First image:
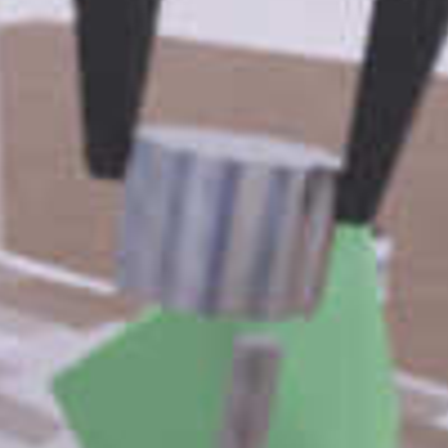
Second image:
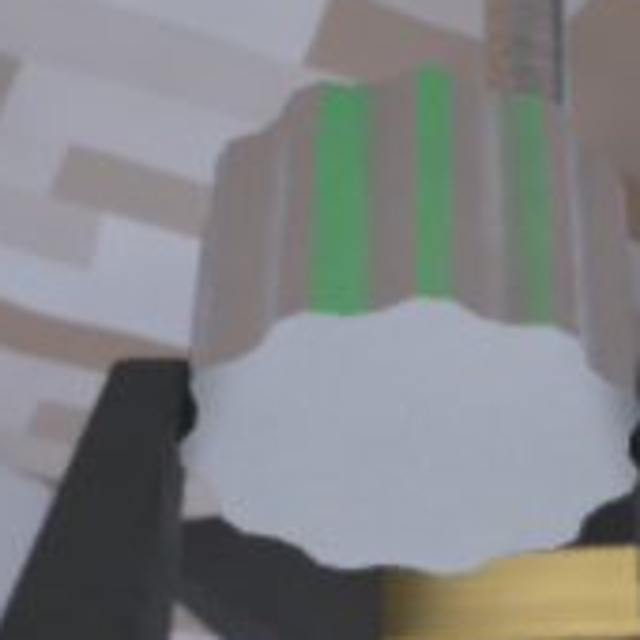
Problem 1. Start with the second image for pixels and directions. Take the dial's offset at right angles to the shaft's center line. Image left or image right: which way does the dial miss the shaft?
Image left
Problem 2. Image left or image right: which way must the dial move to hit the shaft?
Image right
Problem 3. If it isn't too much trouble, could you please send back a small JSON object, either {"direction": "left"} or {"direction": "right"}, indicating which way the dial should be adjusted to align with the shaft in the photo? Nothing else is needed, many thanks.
{"direction": "right"}
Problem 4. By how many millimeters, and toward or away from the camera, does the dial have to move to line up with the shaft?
4.2 mm away from the camera.
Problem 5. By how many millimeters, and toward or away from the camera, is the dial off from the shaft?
4.2 mm toward the camera.
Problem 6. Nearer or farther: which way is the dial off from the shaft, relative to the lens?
Nearer
